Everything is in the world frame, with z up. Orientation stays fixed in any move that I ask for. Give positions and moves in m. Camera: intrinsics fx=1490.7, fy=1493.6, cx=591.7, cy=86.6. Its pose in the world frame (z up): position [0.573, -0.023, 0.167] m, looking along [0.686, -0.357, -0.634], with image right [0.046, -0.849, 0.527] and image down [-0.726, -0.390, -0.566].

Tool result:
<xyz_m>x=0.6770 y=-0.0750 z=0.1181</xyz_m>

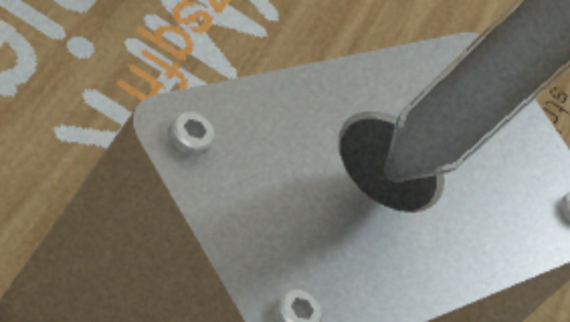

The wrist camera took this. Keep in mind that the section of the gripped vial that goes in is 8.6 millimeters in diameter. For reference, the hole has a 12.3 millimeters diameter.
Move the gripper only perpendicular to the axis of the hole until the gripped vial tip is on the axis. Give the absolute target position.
x=0.6790 y=-0.0748 z=0.1180
